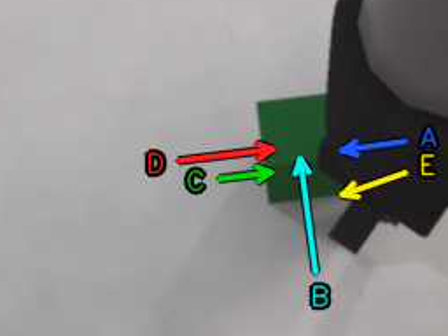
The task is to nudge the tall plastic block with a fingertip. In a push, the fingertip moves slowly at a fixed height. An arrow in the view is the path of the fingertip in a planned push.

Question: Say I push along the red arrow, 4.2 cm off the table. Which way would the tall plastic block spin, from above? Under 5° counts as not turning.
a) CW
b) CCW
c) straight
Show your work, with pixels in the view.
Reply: The push goes from [179, 160] to [272, 149].
In the view, it goes mostly right.
The center of mass is at [313, 149]. Projected to the push's height, it's at [314, 143].
The push's line passes through the center of mass.
Pushing right, through the center of mass, slides it with almost no turn.
Answer: c
